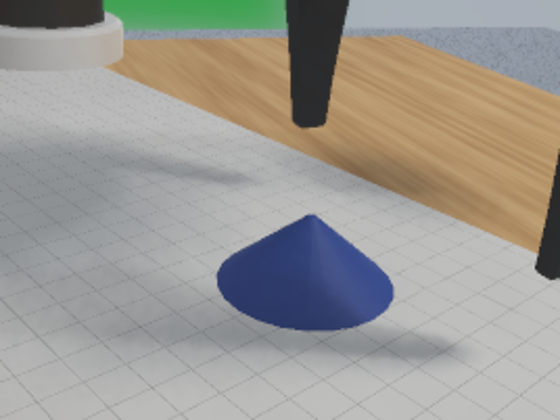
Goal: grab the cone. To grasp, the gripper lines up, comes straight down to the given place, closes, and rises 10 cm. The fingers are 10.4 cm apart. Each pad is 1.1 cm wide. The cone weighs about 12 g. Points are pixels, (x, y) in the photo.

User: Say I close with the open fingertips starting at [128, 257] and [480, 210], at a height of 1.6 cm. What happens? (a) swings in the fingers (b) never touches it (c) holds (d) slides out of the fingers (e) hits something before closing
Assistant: d
